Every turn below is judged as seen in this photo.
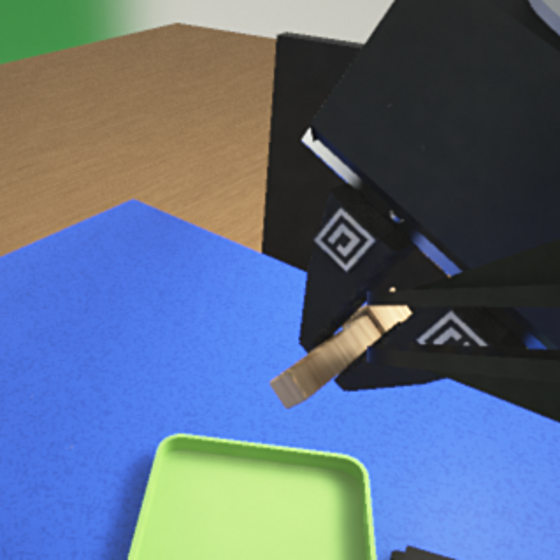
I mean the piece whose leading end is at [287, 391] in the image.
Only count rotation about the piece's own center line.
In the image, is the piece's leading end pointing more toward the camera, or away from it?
toward
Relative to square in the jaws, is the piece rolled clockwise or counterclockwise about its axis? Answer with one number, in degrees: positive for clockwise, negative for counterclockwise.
+11.9
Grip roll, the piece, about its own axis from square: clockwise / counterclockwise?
clockwise
